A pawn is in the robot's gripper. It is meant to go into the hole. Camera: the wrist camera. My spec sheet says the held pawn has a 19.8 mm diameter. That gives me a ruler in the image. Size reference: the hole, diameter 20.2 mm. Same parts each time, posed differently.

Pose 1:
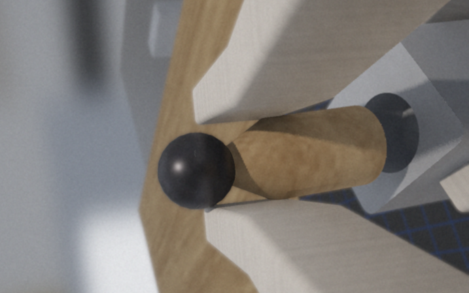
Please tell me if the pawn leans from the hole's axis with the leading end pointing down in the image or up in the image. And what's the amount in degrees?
0°
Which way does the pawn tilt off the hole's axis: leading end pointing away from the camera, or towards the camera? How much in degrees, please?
0°
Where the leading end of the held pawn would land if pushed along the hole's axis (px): x=385, y=141
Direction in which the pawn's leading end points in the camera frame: [0.97, -0.16, 0.18]
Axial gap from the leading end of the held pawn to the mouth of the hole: 7.8 mm

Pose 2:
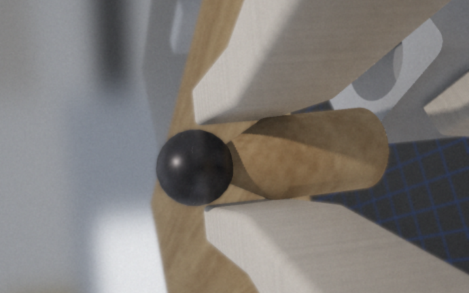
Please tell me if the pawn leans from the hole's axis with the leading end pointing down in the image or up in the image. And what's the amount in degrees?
Up, 1°
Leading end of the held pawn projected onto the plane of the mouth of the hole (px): x=390, y=145
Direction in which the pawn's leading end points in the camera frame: [0.98, -0.12, 0.14]
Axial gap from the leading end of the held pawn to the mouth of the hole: 8.1 mm

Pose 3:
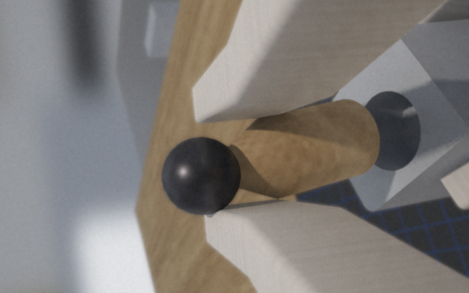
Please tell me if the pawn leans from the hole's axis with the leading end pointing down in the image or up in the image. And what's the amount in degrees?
Up, 5°
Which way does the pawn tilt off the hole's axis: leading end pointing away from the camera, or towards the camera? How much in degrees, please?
Away, 6°
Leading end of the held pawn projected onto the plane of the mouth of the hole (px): x=378, y=132
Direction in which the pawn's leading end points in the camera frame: [0.93, -0.24, 0.28]
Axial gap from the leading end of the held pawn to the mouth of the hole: 8.9 mm

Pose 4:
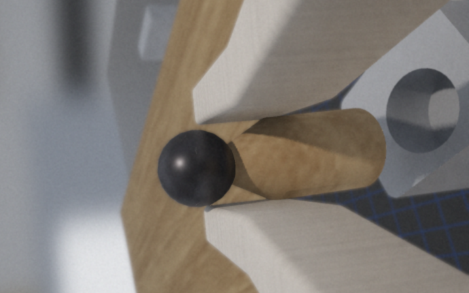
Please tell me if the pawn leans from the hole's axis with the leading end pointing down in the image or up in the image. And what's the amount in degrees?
Up, 2°
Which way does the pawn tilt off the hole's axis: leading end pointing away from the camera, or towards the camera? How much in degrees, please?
Towards, 2°
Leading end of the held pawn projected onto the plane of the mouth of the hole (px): x=399, y=143
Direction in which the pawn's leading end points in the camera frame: [0.97, -0.13, 0.20]
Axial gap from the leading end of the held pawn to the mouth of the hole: 12.7 mm
